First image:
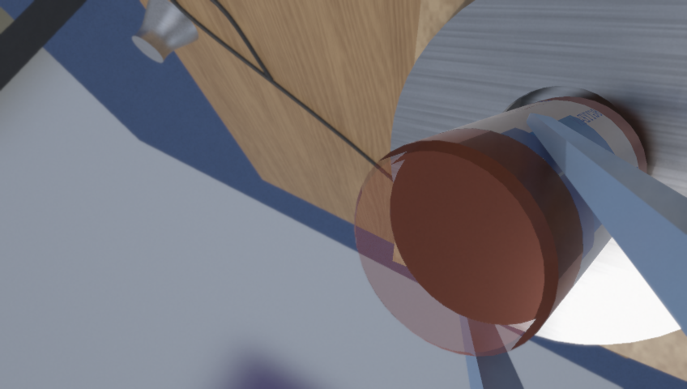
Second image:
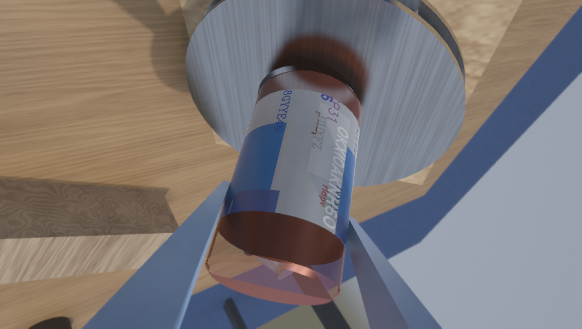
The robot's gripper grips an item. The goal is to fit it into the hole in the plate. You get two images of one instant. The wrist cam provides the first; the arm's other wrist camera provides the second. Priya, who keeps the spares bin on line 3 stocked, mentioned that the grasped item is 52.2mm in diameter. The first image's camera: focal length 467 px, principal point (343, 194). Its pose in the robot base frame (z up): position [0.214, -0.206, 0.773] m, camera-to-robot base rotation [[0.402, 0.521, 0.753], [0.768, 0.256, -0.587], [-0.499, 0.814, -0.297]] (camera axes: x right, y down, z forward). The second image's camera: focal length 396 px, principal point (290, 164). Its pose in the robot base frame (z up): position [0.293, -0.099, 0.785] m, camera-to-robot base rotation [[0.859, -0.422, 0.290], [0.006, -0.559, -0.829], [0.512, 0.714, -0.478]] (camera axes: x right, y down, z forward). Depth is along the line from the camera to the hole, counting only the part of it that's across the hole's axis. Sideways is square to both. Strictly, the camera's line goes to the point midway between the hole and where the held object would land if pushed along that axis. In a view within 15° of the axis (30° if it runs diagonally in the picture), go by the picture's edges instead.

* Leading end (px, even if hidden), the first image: (564, 168)
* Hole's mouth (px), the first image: (554, 158)
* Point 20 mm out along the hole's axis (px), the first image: (537, 167)
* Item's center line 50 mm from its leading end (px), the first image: (508, 205)
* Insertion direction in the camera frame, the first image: [0.64, -0.22, 0.74]
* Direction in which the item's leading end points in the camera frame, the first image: [0.66, -0.26, 0.71]
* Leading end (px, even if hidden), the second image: (309, 106)
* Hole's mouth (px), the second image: (307, 106)
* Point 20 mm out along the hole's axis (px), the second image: (299, 135)
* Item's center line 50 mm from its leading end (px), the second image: (290, 193)
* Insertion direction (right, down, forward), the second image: [0.24, -0.80, 0.54]
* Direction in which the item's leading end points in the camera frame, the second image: [0.19, -0.83, 0.53]
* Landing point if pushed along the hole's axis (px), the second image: (311, 99)
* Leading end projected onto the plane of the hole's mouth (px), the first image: (567, 165)
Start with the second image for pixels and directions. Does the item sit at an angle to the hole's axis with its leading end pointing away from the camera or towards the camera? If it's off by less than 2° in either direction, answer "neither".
neither
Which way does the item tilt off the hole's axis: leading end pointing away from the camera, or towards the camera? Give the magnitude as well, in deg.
Towards, 0.9°
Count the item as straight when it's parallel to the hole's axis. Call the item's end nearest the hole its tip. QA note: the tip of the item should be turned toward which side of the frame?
Right
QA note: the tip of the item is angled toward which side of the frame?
Left
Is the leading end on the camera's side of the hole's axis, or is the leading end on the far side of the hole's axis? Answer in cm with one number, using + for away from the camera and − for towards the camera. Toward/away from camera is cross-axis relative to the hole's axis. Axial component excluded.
-0.54
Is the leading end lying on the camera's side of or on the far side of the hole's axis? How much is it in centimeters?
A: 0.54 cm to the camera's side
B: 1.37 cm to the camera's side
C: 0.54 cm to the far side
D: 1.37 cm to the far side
A
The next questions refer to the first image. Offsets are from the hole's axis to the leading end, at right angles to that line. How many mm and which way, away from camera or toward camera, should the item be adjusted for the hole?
2.6 mm away from the camera.
